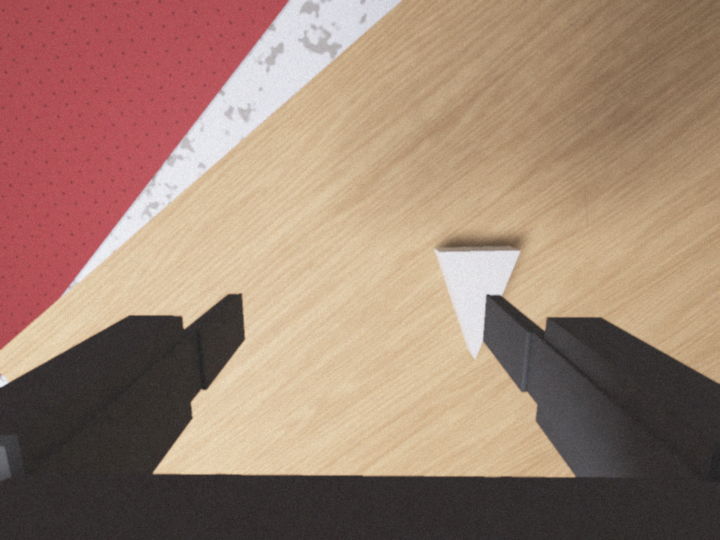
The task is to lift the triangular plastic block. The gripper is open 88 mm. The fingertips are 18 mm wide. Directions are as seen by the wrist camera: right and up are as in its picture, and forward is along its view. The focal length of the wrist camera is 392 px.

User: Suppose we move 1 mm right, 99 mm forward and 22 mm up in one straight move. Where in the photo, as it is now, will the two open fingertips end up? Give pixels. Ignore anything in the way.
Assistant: [292, 262] and [435, 263]

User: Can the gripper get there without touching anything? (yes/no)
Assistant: no

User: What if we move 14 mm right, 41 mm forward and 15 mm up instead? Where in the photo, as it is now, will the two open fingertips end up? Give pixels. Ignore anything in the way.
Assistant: [298, 274] and [485, 275]

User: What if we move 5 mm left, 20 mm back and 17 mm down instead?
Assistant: [210, 377] and [489, 378]
